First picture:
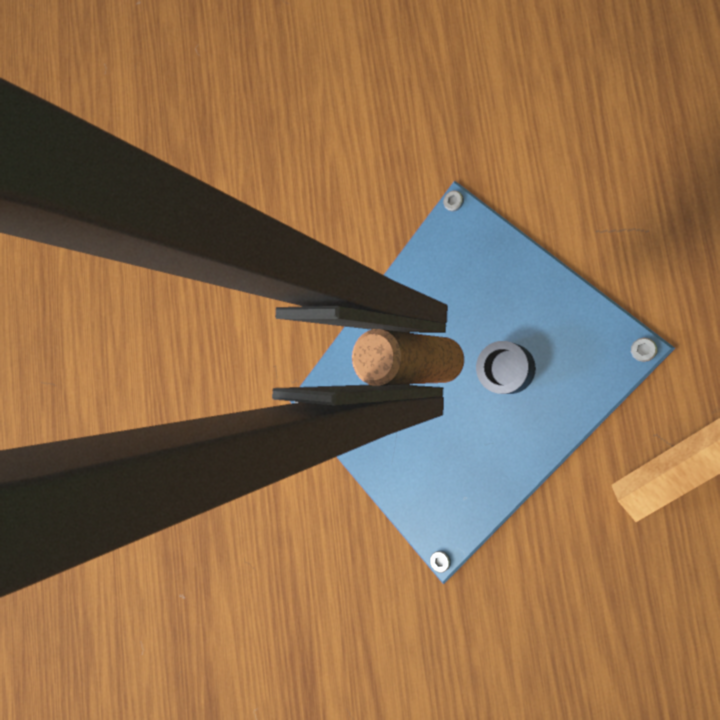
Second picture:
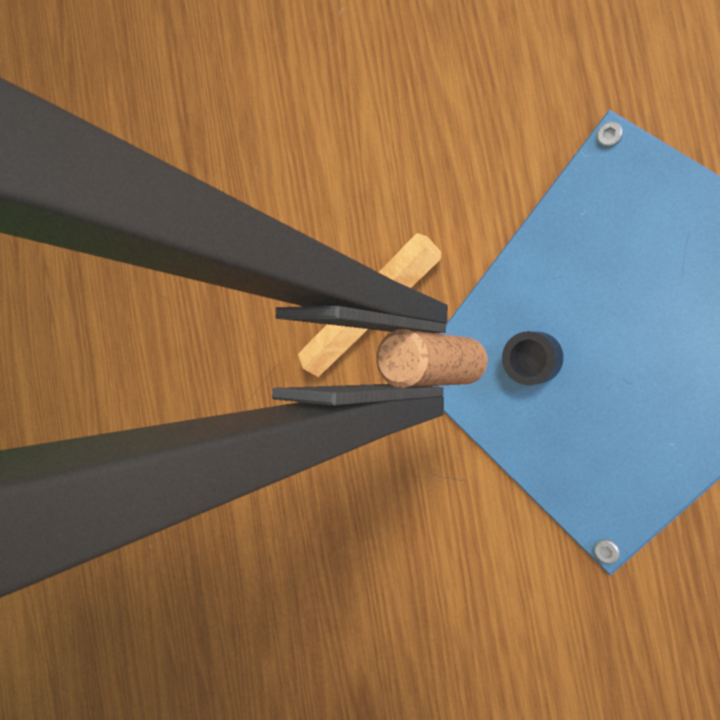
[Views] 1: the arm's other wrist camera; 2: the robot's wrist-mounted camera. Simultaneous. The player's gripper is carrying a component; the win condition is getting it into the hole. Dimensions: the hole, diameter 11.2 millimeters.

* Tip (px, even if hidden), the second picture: [466, 360]
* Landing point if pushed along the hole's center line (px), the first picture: [502, 369]
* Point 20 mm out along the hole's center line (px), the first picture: [478, 363]
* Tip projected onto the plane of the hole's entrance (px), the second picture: [526, 356]
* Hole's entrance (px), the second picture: [528, 358]
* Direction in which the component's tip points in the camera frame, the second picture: [0.53, 0.02, 0.85]
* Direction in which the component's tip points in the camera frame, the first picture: [0.53, 0.02, 0.85]
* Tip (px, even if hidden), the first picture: [444, 360]
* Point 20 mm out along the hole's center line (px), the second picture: [504, 360]

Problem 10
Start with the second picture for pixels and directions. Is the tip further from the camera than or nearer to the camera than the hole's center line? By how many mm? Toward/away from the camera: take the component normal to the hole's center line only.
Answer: Further, 0.4 mm

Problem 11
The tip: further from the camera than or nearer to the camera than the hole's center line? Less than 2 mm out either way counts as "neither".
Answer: neither
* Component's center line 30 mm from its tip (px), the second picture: [406, 358]
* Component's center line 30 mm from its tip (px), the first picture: [381, 357]
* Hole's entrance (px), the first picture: [501, 367]
